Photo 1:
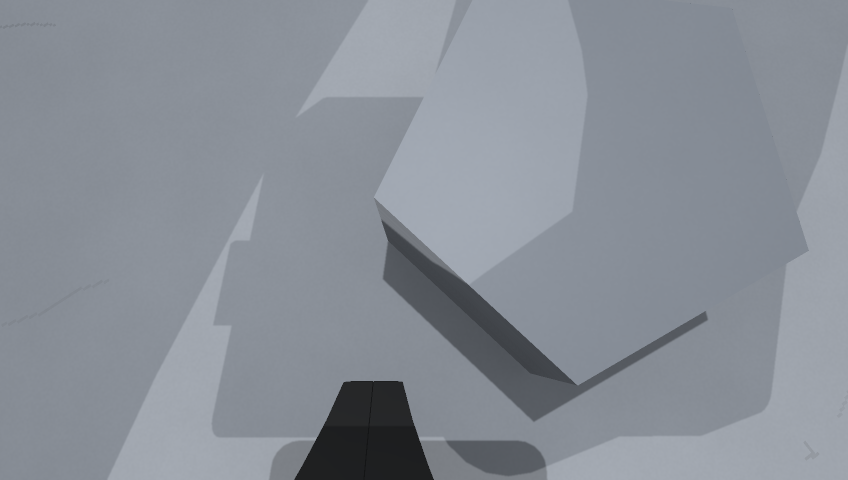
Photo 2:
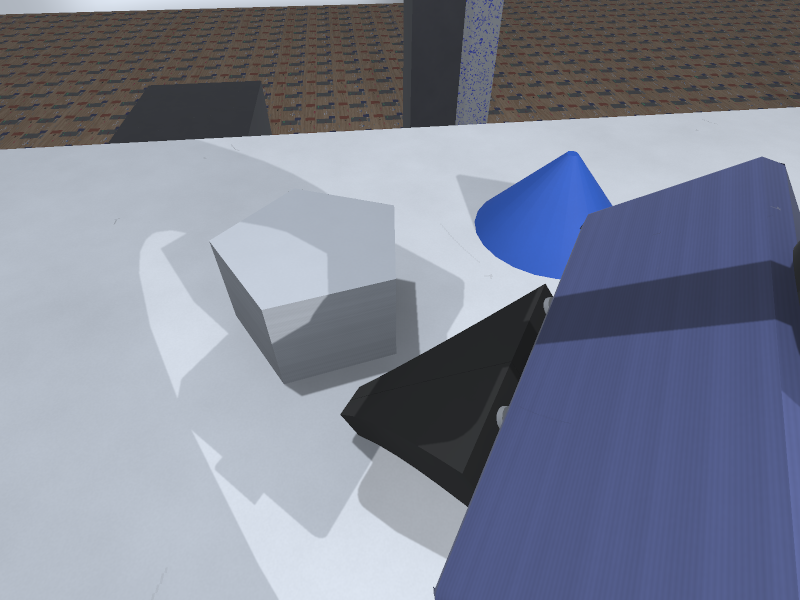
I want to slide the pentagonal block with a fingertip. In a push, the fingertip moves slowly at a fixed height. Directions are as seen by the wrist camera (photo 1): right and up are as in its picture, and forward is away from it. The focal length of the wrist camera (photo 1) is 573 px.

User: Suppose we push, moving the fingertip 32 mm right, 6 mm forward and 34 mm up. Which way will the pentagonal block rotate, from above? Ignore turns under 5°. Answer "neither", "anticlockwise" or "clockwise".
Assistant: neither
